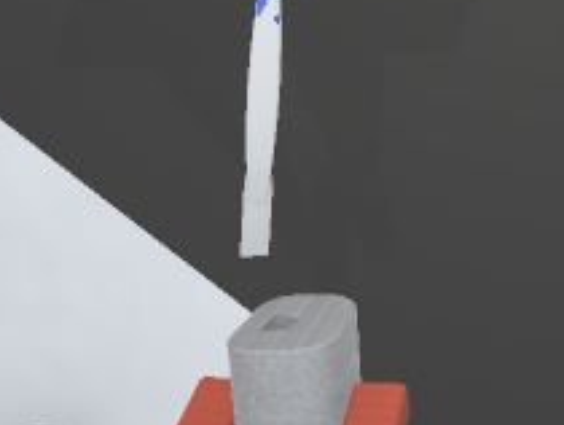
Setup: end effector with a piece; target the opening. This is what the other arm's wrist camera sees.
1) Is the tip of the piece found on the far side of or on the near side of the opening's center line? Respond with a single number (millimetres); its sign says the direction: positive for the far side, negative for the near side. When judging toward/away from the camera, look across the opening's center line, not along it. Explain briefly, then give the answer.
Tip at (255, 250), opening at (280, 322)
Gap along the axis ≈ 9.7 mm
Pushed straight in, it lands at (260, 304)
Its miss has a component of 20.2 px to the far side
Scale that way ≈ 2.05 px/mm
Offset = 20.2 / 2.05 = 9.9 mm
=> 9.9

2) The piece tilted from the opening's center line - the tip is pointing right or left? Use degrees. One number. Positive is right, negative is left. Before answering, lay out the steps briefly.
Tip at (255, 250)
30 mm back along its center line: (265, 73)
If it were straight, that would be at (238, 71)
The difference has a component of 26.4 px right
At about 6.6 px/mm, that's 26.4 / 6.6 = 4.0 mm
Its tail end leans asin(4.0 / 30) = 8° that way, so its tip points left
=> -8

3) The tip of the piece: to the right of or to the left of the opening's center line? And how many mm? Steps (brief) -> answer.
Tip at (255, 250), opening at (280, 322)
Gap along the axis ≈ 9.7 mm
Pushed straight in, it lands at (260, 304)
Its miss has a component of 19.0 px left
Scale that way ≈ 6.31 px/mm
Offset = 19.0 / 6.31 = 3.0 mm
=> left, 3.0 mm
